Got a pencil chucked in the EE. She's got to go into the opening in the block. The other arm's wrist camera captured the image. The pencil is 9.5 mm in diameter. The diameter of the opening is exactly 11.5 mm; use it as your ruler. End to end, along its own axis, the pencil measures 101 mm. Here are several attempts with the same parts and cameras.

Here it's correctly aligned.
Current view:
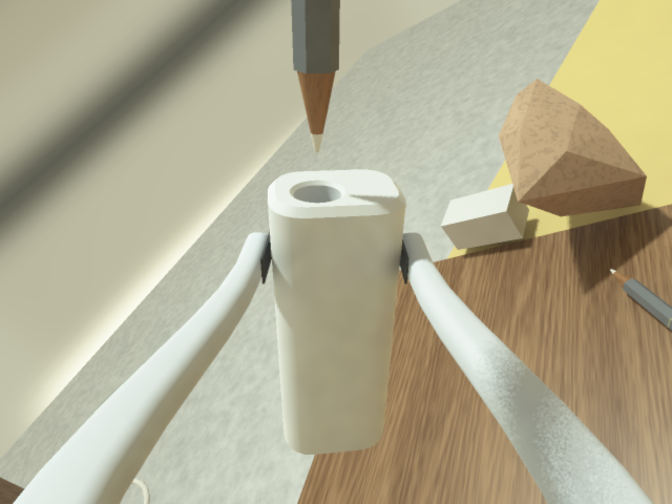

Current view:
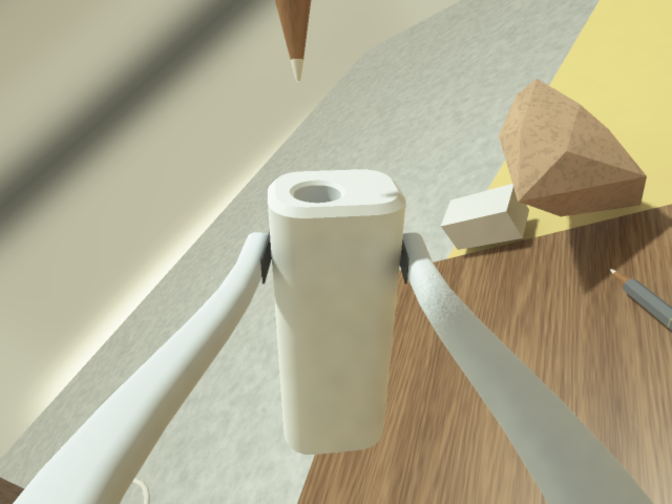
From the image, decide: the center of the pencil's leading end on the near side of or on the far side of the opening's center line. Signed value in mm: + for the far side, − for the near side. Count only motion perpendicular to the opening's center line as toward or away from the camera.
4
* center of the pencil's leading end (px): (298, 81)
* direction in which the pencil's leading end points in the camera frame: [0.05, 0.98, 0.16]
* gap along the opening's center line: 24 mm

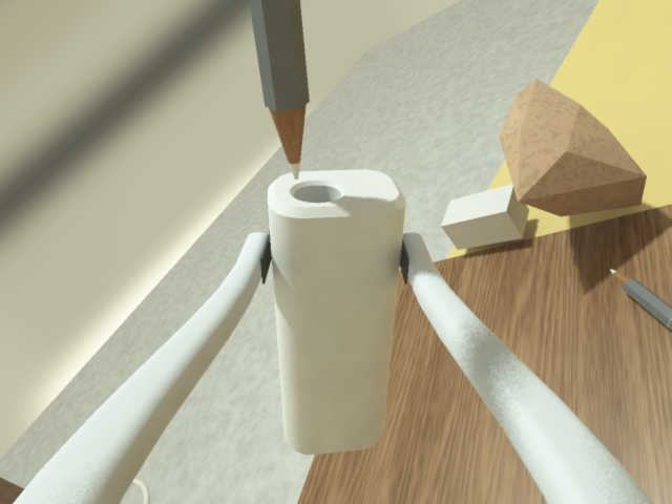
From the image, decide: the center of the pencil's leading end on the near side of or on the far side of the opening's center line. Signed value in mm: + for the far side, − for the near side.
0
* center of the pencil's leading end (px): (296, 178)
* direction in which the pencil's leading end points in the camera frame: [0.06, 0.80, 0.59]
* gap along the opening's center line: 3 mm

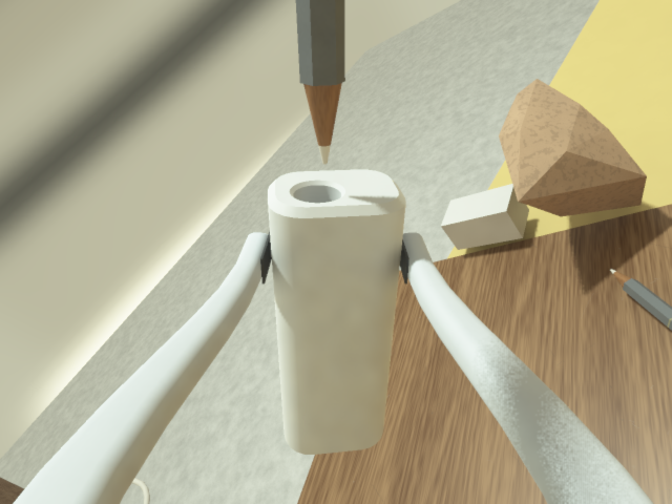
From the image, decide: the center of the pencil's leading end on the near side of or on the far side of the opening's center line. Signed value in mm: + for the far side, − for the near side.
-1
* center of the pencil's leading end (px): (325, 163)
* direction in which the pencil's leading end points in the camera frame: [0.02, 0.87, 0.49]
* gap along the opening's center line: 7 mm

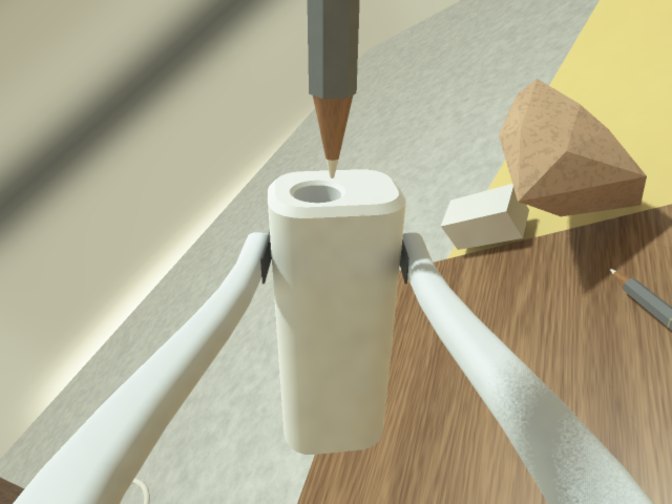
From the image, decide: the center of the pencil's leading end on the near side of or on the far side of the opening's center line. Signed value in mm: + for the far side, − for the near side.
-8
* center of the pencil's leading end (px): (332, 177)
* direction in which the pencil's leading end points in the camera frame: [-0.01, 0.86, 0.52]
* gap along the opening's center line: 7 mm

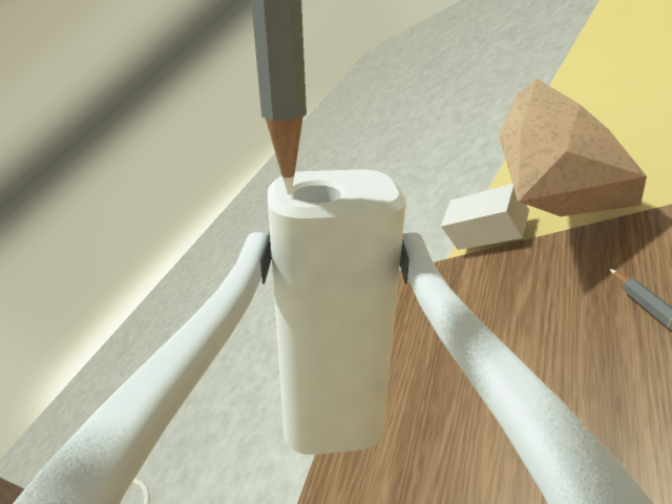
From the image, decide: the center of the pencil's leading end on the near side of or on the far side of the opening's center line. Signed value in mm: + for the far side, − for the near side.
-4
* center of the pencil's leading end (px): (289, 194)
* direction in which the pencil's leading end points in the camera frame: [0.02, 0.88, 0.48]
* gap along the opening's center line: 1 mm

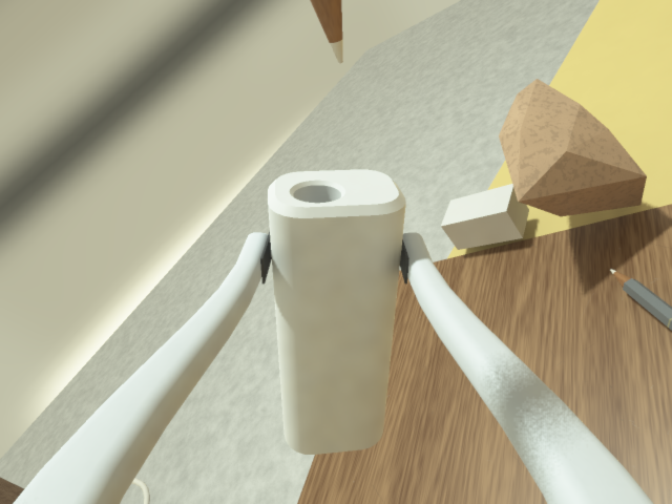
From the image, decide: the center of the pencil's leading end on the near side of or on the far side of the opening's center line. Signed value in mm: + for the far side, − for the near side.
0
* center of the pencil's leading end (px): (340, 62)
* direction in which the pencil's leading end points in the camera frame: [0.23, 0.75, 0.62]
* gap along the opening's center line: 29 mm
